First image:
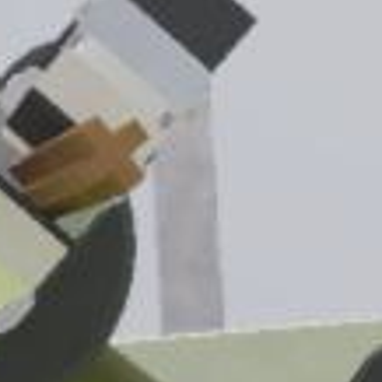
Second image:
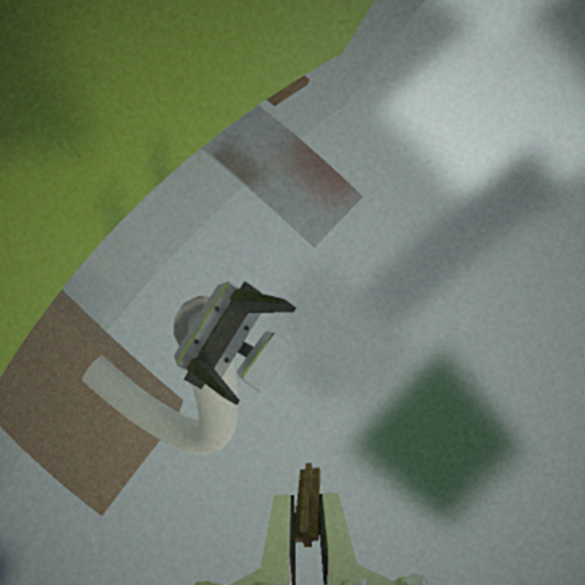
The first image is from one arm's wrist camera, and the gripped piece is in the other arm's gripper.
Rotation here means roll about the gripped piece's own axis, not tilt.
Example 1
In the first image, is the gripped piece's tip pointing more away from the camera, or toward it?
Toward
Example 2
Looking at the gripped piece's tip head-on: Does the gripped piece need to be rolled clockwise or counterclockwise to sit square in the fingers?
Counterclockwise
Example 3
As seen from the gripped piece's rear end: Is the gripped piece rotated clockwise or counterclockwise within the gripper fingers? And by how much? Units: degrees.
Counterclockwise, 9°
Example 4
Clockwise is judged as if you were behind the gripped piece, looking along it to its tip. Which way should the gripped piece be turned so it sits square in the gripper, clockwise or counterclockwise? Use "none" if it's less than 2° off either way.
Clockwise
